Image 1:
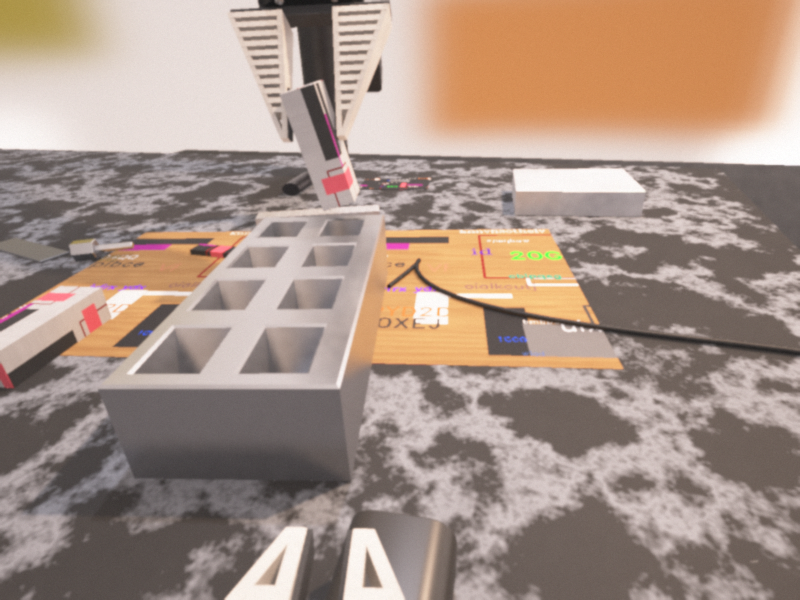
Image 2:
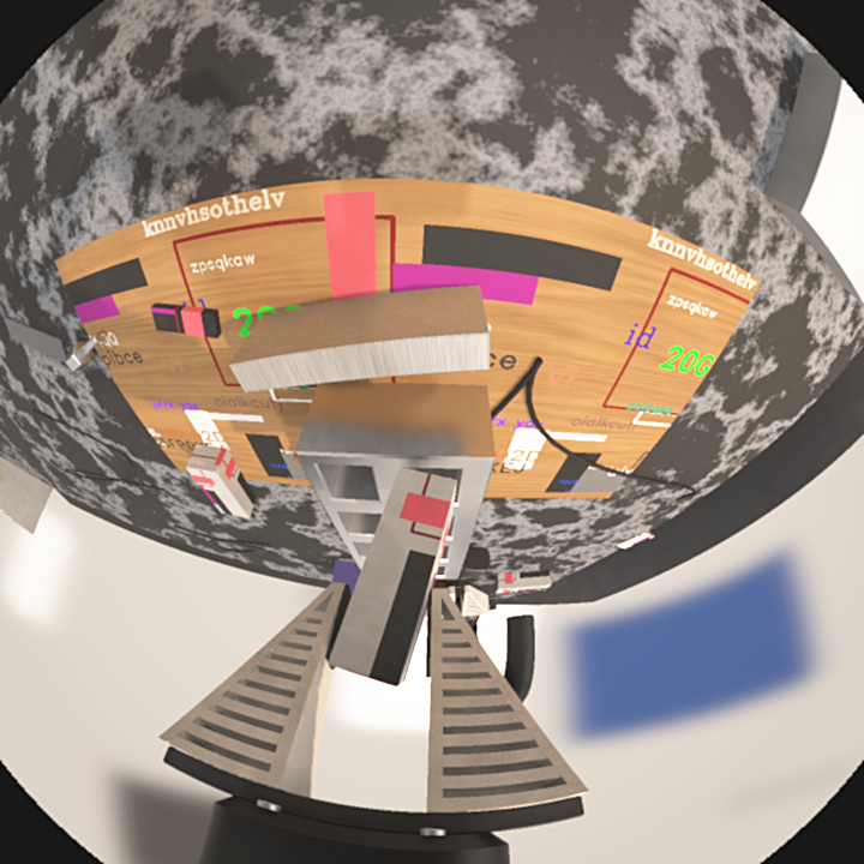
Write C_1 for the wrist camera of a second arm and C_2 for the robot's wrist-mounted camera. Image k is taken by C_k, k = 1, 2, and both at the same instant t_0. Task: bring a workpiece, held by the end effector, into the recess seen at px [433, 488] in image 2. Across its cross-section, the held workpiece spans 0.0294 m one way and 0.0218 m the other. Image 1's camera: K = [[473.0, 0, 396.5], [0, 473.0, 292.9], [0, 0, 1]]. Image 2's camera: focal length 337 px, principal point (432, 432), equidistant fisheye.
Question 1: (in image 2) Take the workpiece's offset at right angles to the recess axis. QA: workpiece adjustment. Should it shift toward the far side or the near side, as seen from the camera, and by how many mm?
Far side, 18.4 mm

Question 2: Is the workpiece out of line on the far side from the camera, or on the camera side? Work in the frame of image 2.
On the camera side, 18.4 mm.

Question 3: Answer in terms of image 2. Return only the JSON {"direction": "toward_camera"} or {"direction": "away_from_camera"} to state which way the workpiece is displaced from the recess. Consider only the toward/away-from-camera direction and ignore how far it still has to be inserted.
{"direction": "toward_camera"}

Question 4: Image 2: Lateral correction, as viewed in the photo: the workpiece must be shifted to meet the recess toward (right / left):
Right

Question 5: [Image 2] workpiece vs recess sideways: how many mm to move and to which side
1.9 mm, right

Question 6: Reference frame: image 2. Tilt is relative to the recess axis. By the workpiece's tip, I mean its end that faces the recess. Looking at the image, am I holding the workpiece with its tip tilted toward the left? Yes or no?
No

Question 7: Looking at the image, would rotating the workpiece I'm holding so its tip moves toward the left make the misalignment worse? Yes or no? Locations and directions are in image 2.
No
